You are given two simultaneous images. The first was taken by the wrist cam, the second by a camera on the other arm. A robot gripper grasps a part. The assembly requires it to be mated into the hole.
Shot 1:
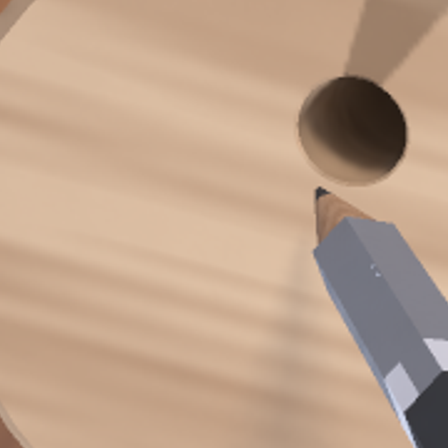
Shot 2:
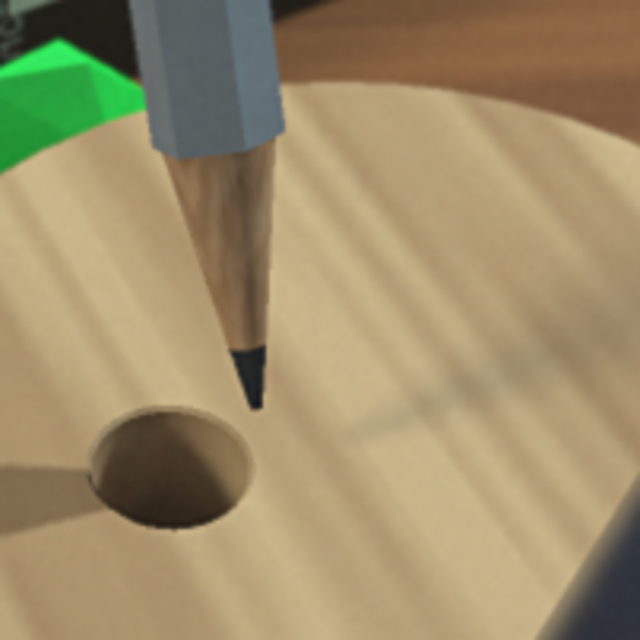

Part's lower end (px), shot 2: (256, 408)
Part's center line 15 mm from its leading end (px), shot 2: (223, 175)
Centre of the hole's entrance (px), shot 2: (170, 466)
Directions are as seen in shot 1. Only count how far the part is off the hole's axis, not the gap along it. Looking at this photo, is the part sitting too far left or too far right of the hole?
It's sitting too far left.
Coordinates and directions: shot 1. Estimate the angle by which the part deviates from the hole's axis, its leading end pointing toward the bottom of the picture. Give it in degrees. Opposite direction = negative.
-9
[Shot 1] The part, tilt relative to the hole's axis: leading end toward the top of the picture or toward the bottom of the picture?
Up
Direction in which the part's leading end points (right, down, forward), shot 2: [0.18, 0.92, 0.36]
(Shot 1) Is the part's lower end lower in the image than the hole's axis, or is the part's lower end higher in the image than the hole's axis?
Lower
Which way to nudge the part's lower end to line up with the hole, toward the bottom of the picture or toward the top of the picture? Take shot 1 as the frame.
Up
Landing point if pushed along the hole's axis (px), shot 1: (331, 182)
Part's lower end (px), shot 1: (319, 191)
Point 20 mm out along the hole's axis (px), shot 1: (283, 171)
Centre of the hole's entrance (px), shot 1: (351, 131)
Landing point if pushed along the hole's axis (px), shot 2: (252, 450)
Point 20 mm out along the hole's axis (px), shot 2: (182, 230)
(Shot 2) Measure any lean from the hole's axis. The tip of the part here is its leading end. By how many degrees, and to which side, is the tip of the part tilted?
12° to the right
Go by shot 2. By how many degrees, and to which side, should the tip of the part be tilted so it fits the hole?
12° to the left
